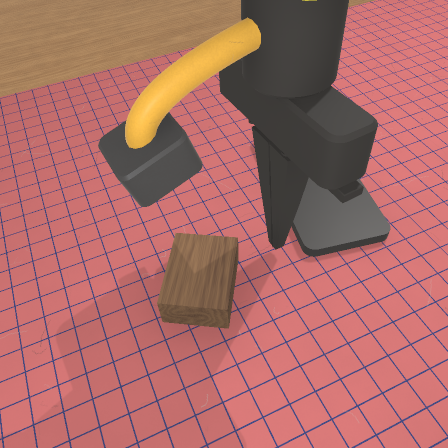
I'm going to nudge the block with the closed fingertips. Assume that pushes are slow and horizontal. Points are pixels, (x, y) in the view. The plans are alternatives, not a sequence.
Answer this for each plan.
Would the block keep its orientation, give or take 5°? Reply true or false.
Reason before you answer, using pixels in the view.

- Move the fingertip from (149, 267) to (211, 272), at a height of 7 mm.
Center of mass: (201, 278)
Looking along the push, its line passes 9 mm left of the center of mass.
Pushing on the left turns it clockwise.
Answer: false

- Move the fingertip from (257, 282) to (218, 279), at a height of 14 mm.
Center of mass: (201, 278)
The line of the push goes through the center of mass.
That leaves almost no lever to turn it.
Answer: true

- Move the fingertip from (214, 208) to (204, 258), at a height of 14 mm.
Center of mass: (201, 278)
The line of the push goes through the center of mass.
That leaves almost no lever to turn it.
Answer: true
